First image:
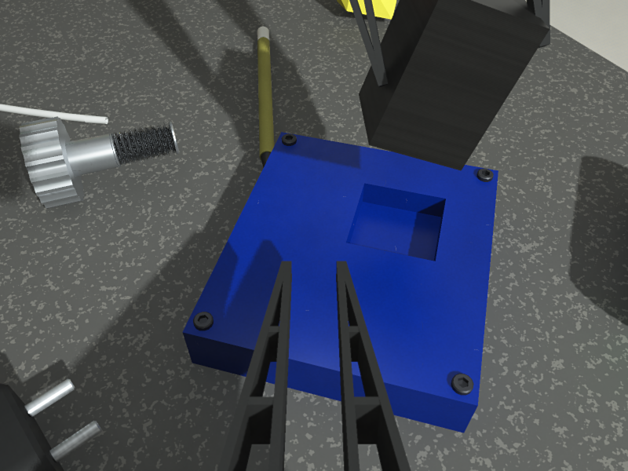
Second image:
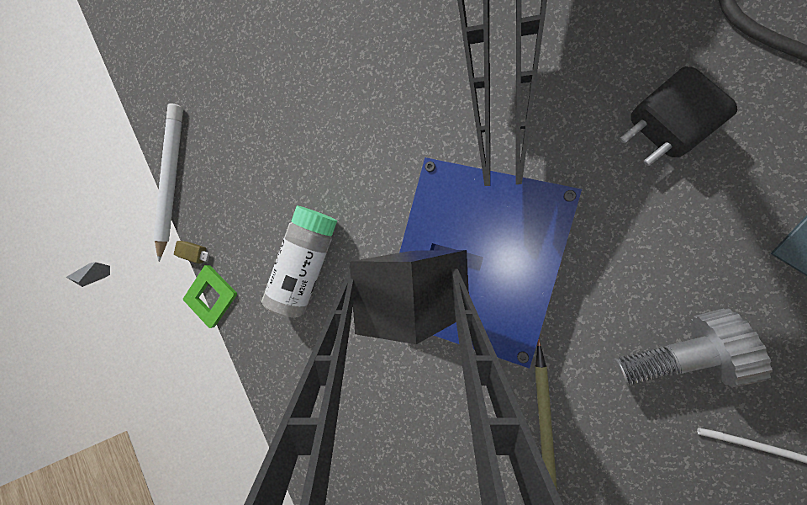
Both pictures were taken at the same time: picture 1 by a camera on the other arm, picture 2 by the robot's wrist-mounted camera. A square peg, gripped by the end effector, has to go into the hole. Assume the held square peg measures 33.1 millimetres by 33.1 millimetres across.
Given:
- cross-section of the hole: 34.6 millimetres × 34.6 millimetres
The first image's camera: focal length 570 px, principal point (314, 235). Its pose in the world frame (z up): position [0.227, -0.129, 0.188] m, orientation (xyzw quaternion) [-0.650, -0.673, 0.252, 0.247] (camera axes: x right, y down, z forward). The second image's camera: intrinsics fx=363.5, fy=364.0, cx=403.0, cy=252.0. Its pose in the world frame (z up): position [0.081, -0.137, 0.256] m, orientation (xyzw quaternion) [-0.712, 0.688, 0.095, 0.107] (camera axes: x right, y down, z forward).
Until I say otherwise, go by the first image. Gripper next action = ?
Swing the square peg's rear end 17° left and 11° to the near side, pivoting on its tip. Twist it 16° clockwise, as seen from its rear end. Move the square peg 1.7 mm right and 0.9 mm to the near side. Then slide it straight in.

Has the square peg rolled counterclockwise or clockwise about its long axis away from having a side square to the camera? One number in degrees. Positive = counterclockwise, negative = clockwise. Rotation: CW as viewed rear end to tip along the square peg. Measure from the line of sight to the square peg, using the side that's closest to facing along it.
23
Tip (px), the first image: (407, 130)
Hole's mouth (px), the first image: (397, 219)
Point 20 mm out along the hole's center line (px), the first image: (403, 183)
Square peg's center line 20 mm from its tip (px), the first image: (434, 79)
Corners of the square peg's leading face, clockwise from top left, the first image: (358, 94), (440, 118), (461, 170), (368, 145)
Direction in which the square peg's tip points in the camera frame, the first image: [-0.33, 0.71, 0.62]
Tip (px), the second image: (439, 281)
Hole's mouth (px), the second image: (450, 275)
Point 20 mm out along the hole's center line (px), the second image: (444, 276)
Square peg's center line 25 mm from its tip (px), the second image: (413, 289)
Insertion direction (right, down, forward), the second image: [0.28, 0.02, 0.96]
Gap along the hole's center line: 43.6 mm
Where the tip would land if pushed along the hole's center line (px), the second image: (452, 277)
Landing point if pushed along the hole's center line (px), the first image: (393, 217)

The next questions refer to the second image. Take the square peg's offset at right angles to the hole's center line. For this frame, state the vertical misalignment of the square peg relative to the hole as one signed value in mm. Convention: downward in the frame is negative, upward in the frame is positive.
-1.3 mm

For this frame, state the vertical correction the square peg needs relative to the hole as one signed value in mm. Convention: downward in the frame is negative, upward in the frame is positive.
+1.3 mm
